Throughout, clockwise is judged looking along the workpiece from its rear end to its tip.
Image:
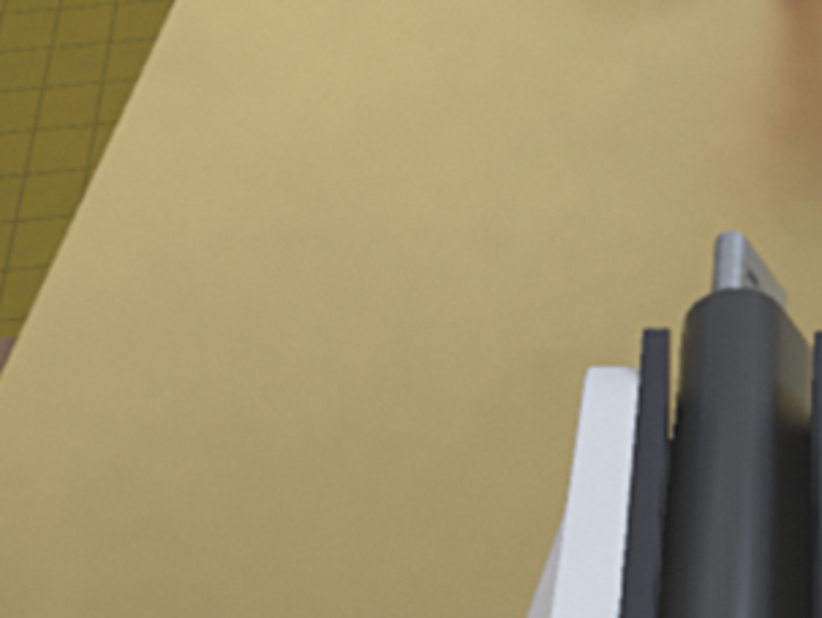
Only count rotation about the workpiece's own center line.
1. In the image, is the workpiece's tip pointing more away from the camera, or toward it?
Away

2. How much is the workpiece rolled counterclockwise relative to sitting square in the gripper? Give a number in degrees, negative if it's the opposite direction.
31

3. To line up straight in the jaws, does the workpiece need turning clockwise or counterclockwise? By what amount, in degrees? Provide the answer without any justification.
Clockwise, 31°
